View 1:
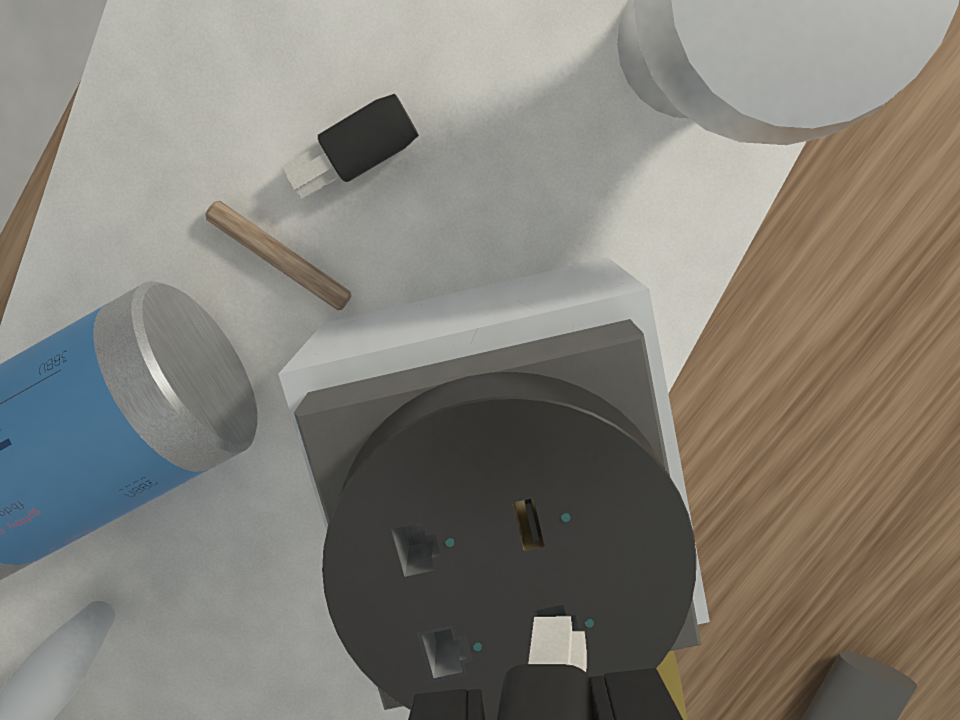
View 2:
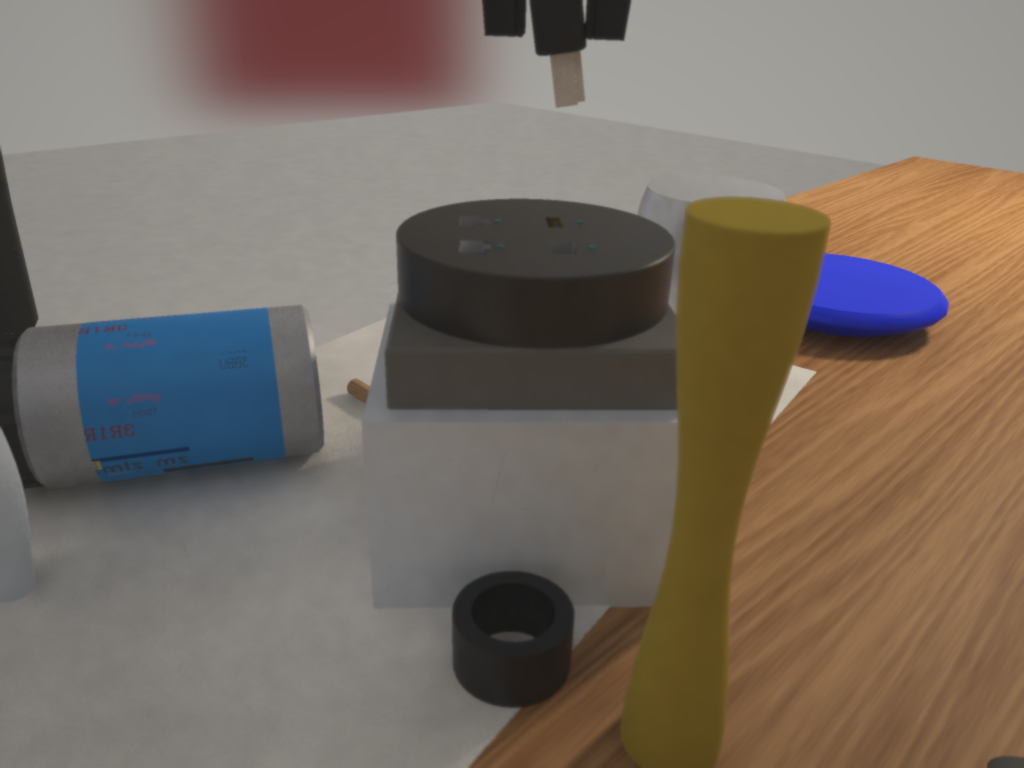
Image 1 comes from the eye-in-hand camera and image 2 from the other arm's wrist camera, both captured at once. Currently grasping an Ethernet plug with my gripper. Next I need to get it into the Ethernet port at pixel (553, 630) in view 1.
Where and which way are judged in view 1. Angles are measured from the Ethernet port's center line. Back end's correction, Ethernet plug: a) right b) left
a

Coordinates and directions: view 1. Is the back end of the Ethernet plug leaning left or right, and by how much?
Left, 10°

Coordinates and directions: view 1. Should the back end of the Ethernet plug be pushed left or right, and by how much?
Right, 10°

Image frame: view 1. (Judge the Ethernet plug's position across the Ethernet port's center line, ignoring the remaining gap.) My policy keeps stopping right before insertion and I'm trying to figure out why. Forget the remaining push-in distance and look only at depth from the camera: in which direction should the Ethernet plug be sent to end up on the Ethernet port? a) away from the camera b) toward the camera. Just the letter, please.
a

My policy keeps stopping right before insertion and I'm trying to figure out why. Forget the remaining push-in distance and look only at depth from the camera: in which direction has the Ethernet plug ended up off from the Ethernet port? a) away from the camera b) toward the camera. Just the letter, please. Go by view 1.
b

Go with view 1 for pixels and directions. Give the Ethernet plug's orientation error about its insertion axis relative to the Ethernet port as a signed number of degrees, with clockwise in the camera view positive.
6°

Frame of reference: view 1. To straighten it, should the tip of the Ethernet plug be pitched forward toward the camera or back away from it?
The tip should be pitched back away from the camera.
